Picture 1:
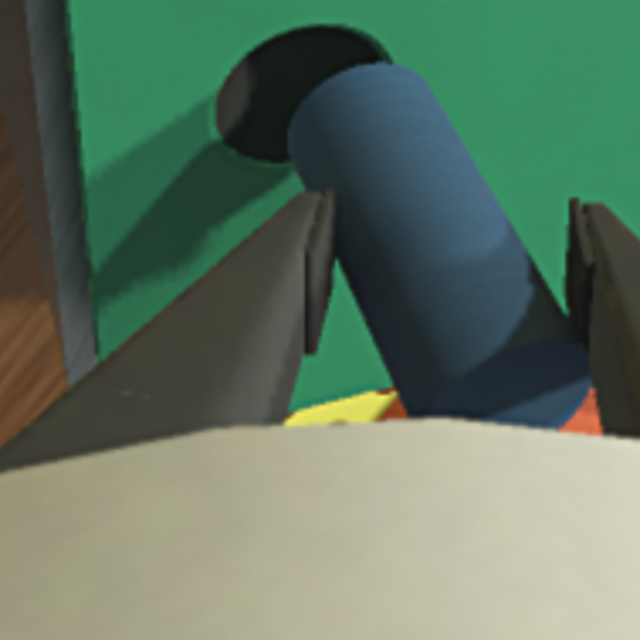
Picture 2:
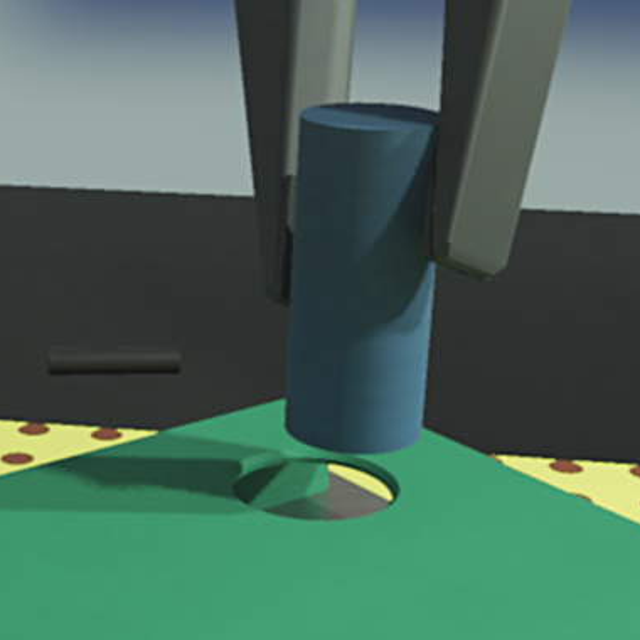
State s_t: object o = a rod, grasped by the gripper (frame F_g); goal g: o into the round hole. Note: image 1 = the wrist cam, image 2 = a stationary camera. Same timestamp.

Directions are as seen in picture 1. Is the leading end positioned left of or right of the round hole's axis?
Right
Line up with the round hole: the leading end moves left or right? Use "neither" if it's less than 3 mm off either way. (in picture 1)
Left
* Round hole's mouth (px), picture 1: [304, 103]
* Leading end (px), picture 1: [362, 126]
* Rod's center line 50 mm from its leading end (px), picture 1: [507, 402]
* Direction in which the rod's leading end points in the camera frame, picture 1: [-0.39, -0.63, 0.67]
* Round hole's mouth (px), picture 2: [311, 483]
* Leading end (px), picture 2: [352, 428]
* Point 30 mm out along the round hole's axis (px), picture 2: [321, 310]
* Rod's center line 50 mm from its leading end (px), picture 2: [372, 119]
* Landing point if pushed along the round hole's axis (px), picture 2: [348, 488]
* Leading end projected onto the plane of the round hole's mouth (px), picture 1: [337, 79]
